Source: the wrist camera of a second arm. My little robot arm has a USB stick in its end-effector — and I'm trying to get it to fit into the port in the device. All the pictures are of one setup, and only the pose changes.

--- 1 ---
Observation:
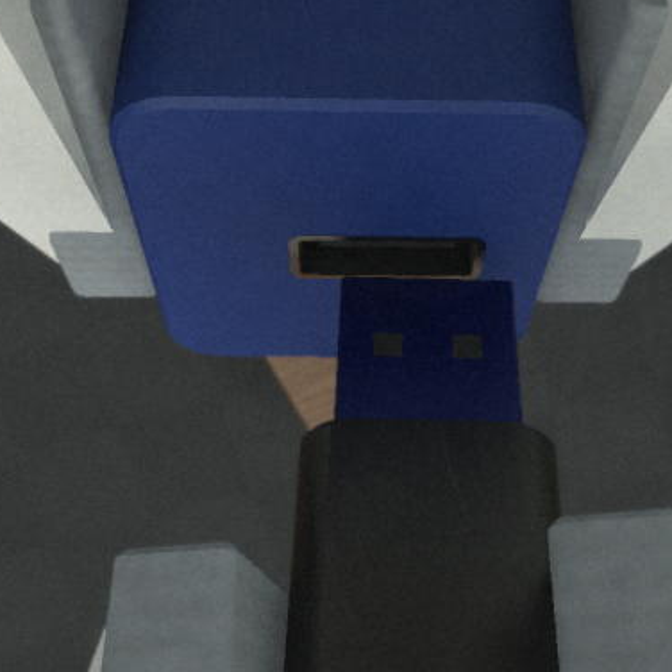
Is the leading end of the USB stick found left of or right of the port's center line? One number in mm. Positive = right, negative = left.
2.7

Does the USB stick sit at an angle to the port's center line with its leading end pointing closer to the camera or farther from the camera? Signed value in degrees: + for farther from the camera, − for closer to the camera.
7
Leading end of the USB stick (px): (425, 294)

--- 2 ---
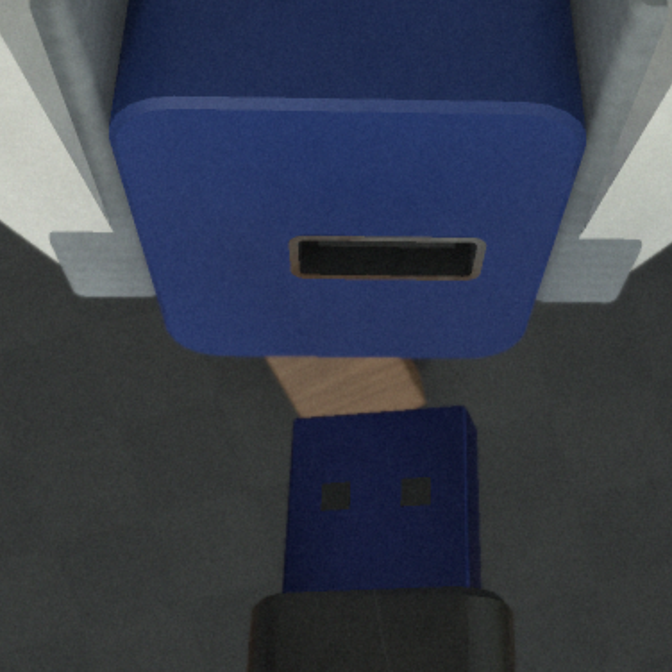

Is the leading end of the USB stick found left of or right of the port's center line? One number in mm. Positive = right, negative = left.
-0.2

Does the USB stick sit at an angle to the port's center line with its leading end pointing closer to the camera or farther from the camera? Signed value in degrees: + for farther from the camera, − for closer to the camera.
0
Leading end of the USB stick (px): (385, 422)
